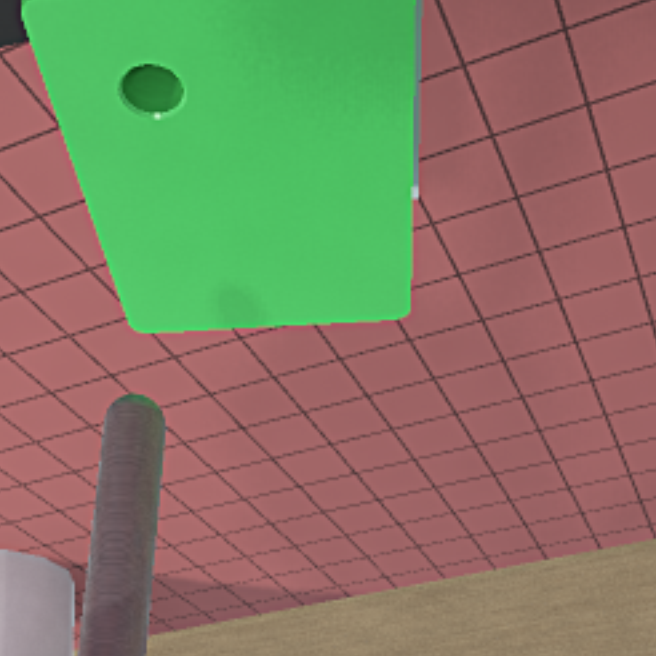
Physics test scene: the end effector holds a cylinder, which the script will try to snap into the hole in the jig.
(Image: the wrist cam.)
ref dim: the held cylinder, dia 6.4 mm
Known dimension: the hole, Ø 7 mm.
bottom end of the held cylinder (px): (137, 401)
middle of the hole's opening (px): (152, 92)
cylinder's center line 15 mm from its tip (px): (125, 523)
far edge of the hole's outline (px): (152, 115)
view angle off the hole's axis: 46°
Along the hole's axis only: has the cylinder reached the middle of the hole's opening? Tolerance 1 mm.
no
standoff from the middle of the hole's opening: 40.9 mm
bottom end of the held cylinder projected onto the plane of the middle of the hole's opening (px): (143, 79)
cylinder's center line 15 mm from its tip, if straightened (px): (135, 532)
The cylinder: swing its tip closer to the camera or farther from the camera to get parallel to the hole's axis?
closer
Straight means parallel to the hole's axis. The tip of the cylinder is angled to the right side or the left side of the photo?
It is angled to the right side.
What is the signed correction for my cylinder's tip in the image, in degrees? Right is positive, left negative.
-4°
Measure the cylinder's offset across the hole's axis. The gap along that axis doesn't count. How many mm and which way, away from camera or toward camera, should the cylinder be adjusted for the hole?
1.7 mm away from the camera.
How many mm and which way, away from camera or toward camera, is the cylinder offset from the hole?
1.7 mm toward the camera.
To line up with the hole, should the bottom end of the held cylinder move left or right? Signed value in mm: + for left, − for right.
-1.0
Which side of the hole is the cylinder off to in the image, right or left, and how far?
Left, 1.0 mm
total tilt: 7°
